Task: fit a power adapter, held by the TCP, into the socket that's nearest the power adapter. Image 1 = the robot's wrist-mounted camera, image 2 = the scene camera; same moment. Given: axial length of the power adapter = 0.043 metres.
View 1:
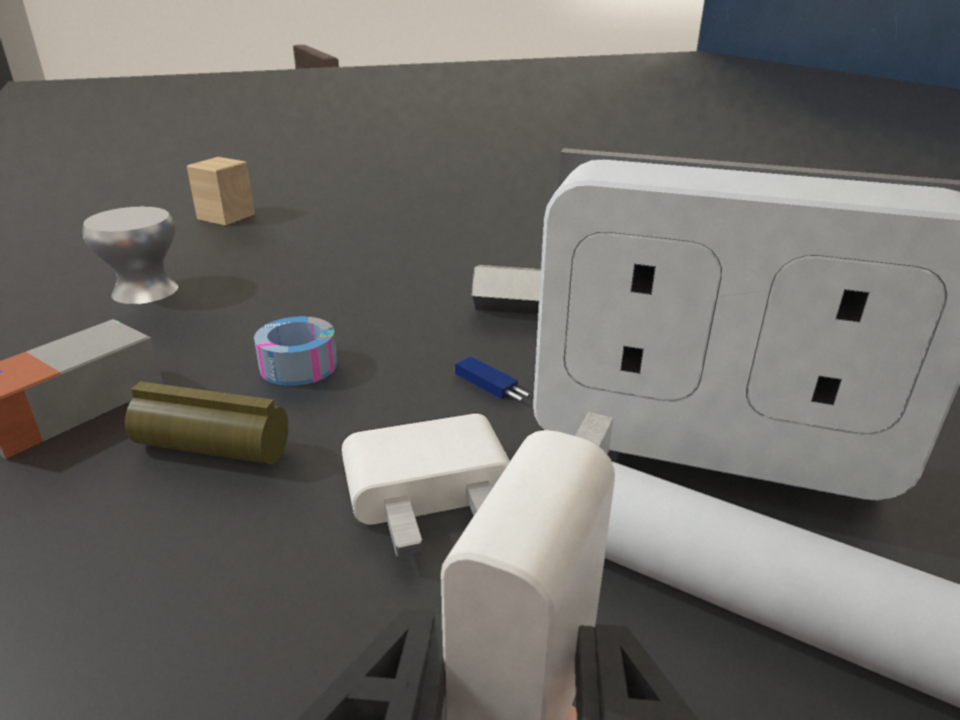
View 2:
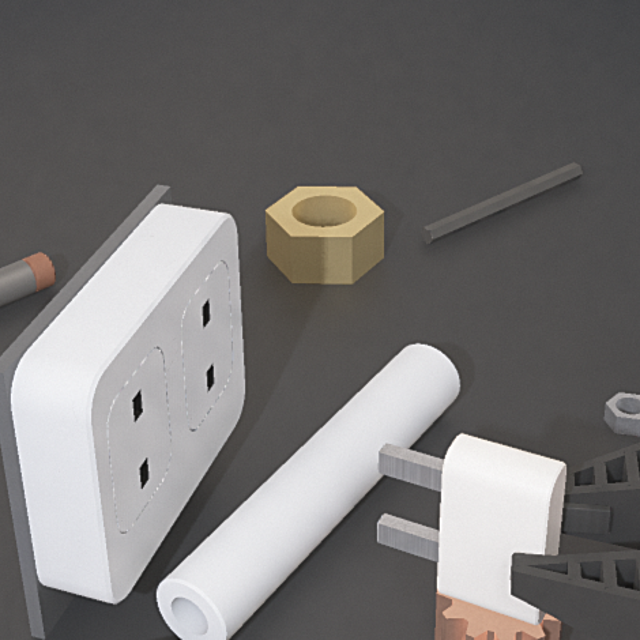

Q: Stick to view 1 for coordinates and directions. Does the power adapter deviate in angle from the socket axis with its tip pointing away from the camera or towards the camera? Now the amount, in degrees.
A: 1.2° towards
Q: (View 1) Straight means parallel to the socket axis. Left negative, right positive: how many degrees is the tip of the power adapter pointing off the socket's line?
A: 6.6°
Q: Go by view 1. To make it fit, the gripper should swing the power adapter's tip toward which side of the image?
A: Left
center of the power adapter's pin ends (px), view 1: (593, 482)
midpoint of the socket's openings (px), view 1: (637, 320)
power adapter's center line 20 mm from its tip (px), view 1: (554, 564)
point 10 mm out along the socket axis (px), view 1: (632, 339)
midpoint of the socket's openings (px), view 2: (141, 440)
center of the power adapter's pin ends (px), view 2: (380, 492)
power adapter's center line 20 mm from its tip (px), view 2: (458, 517)
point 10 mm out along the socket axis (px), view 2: (176, 448)
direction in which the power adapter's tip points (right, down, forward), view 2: [-0.87, -0.22, 0.45]
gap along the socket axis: 64 mm
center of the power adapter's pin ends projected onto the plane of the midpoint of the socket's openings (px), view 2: (141, 440)
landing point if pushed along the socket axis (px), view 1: (637, 321)
